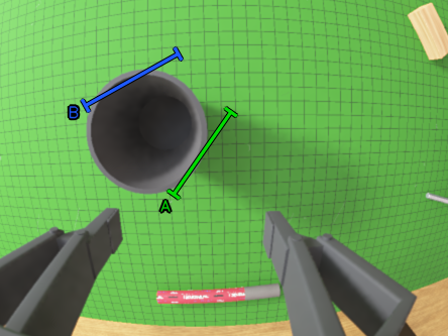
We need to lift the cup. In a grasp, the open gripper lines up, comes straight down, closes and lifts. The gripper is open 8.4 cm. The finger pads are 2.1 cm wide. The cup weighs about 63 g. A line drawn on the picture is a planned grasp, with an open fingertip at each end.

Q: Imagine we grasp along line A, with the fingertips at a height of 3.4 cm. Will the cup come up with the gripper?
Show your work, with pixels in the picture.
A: Open fingertips: (173, 194) and (230, 112)
Way in: clear.
The fingers overlap it by 4.9 cm from their tips.
They meet a corner or a slope.
That's too steep for friction to hold.
Answer: No
